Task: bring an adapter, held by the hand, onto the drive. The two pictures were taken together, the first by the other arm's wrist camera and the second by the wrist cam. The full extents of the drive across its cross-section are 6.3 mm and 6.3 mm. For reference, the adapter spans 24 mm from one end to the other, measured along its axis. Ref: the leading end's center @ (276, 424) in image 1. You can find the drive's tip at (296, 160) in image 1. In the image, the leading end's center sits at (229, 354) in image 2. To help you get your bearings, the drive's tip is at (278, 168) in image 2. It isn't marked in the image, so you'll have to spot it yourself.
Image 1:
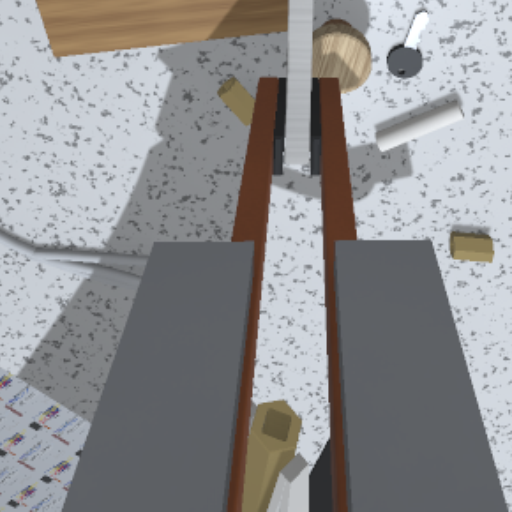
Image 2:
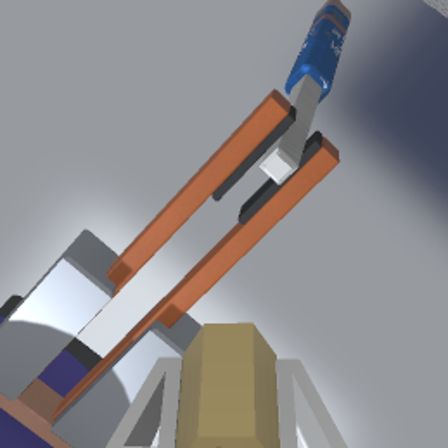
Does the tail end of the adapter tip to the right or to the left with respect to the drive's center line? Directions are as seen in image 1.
left
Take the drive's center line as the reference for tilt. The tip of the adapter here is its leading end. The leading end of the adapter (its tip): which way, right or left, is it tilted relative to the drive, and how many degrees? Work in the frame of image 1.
Right, 10.9°
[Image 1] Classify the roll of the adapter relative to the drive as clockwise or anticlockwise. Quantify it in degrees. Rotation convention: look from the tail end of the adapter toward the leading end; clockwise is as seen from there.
anticlockwise, 11.9 degrees
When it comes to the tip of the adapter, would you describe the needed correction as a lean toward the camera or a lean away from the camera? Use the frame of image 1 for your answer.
Away
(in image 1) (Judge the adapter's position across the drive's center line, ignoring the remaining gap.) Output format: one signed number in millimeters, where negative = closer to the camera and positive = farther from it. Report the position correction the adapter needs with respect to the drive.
0.7
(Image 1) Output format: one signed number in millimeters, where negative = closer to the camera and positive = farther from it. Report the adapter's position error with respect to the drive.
-0.7
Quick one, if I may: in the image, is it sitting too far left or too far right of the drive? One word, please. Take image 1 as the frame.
left
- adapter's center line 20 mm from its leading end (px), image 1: (260, 494)
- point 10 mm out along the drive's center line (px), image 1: (295, 198)
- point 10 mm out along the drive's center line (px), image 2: (271, 185)
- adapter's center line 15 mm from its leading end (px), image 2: (228, 423)
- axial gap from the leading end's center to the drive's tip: 69.1 mm
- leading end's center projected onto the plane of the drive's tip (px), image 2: (286, 180)
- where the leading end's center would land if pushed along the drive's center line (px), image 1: (283, 162)
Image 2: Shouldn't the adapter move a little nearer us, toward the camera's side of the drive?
Yes
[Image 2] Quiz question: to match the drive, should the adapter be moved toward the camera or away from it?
Toward it
